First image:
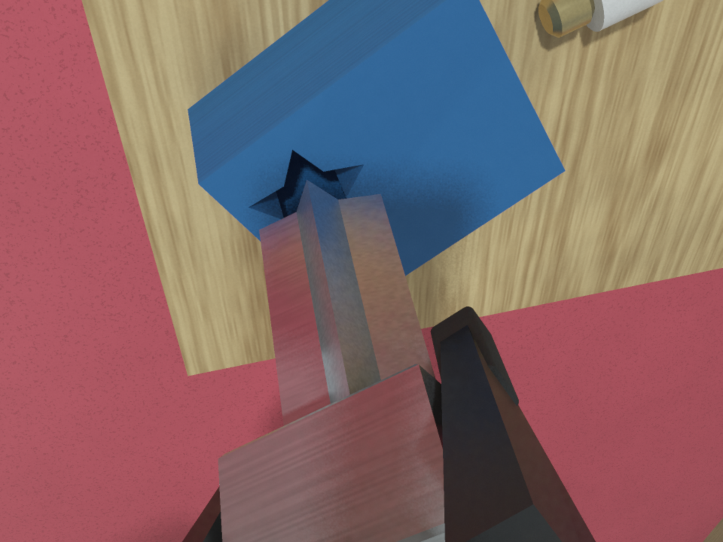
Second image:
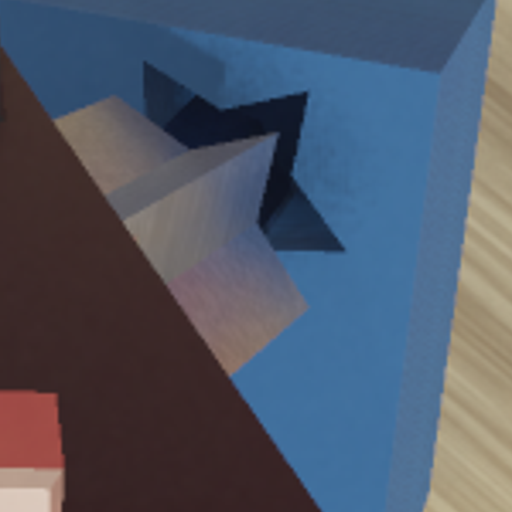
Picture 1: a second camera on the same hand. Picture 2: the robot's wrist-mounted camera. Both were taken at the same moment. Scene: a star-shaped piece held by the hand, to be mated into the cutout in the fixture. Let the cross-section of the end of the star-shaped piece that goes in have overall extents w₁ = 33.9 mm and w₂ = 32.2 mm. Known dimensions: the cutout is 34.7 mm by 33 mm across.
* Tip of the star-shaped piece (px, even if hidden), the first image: (324, 222)
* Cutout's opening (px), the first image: (312, 200)
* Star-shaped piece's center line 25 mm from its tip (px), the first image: (339, 293)
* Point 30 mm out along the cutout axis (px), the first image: (336, 267)
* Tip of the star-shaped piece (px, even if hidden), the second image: (183, 225)
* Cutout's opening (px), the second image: (215, 182)
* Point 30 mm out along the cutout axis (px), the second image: (132, 283)
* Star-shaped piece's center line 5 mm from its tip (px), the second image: (166, 235)
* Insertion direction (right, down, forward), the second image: [0.45, -0.29, 0.85]
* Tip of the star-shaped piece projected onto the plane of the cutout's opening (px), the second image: (213, 189)
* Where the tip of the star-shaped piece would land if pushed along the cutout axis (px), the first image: (315, 199)
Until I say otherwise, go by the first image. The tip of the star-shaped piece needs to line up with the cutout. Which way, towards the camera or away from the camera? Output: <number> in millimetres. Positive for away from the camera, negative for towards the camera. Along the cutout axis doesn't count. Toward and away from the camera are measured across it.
0.1
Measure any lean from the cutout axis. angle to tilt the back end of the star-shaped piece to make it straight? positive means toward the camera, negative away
+7.6°
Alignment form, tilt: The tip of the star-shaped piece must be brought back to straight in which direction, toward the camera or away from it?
The tip must be brought back 7.6° away from the camera.
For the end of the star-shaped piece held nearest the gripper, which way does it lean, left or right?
left
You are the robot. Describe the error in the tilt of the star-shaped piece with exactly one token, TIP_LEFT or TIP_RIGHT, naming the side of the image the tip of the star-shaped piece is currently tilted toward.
TIP_RIGHT
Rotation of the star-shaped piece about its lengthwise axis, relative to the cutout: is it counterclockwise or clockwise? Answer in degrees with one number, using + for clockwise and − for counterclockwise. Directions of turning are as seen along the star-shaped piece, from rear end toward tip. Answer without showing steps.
0.0
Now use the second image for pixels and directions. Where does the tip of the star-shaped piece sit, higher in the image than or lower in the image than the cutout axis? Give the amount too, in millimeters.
1.1 mm lower
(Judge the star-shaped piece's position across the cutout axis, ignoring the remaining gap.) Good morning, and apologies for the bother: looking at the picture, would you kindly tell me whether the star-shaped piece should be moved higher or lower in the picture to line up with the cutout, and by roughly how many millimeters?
Higher, by 1.1 mm
